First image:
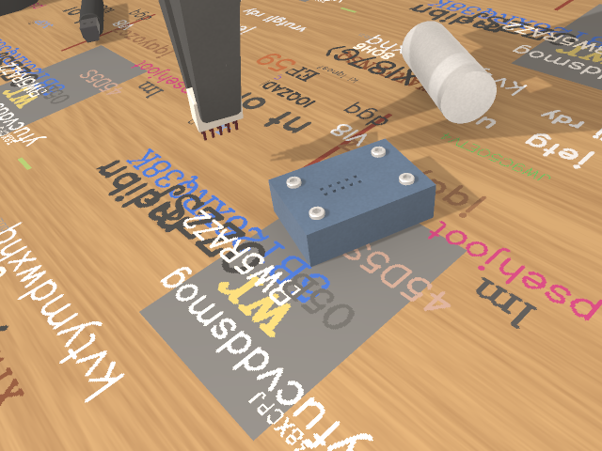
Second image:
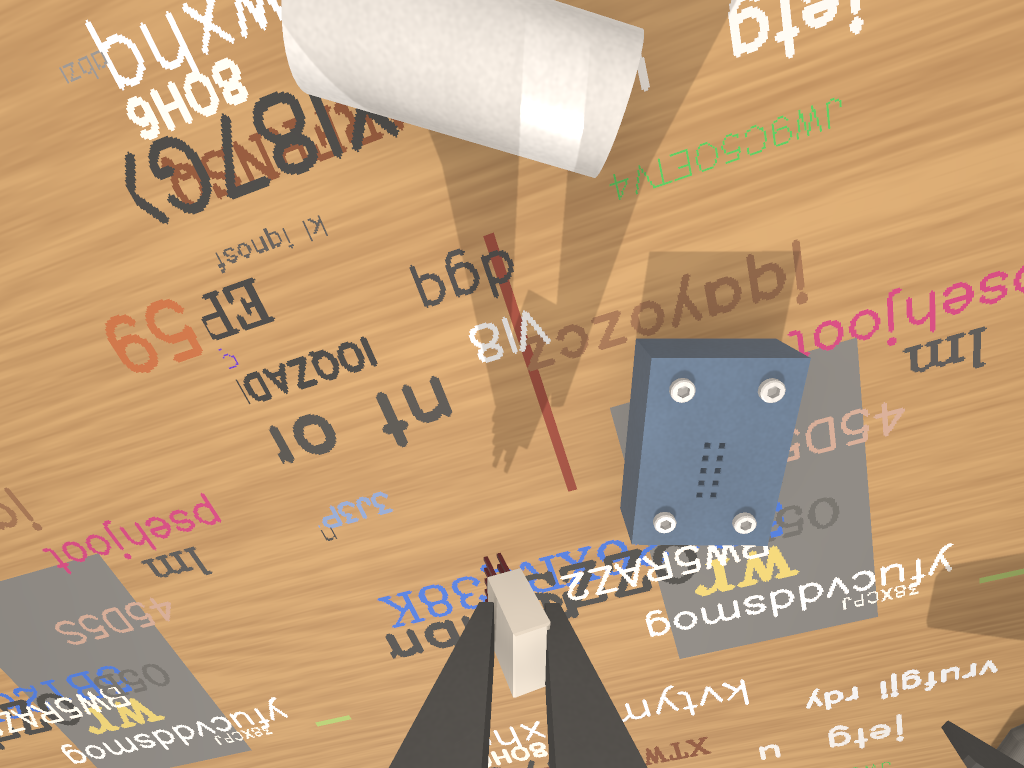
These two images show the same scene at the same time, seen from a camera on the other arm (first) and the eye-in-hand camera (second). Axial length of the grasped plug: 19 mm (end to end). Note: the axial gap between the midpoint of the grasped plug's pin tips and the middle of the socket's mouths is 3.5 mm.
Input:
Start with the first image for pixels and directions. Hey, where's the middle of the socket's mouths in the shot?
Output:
[341, 184]
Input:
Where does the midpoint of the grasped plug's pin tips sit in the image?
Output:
[219, 131]
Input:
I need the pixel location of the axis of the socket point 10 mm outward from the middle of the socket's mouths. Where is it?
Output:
[339, 154]
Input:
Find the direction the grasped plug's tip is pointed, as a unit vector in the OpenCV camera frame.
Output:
[-0.05, 0.45, 0.89]
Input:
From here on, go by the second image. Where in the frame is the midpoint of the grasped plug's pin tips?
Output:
[492, 577]
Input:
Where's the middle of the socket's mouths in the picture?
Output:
[710, 471]
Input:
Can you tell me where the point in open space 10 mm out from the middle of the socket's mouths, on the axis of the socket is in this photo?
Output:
[733, 504]
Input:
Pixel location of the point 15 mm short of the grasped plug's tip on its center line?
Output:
[522, 641]
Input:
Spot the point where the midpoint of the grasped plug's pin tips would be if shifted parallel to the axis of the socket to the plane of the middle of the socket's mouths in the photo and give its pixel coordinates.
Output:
[493, 564]
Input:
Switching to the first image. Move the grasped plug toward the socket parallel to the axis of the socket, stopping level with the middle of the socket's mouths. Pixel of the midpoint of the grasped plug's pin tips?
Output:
[222, 140]
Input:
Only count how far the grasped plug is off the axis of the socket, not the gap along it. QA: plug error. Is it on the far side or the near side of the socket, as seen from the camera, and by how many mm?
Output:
Far side, 31.2 mm
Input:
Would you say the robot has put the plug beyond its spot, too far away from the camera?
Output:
Yes
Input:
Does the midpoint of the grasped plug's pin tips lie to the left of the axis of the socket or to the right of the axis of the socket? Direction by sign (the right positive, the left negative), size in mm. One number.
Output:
-31.8
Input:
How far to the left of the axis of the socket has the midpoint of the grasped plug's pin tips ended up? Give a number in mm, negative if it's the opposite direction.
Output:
31.8
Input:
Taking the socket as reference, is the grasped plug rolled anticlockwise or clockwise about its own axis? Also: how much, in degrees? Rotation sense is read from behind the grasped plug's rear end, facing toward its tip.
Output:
0°
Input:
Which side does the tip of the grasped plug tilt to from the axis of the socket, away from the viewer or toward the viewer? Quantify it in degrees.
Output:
away, 21°
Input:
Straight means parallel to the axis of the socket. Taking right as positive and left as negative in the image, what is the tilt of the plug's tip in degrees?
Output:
-6°
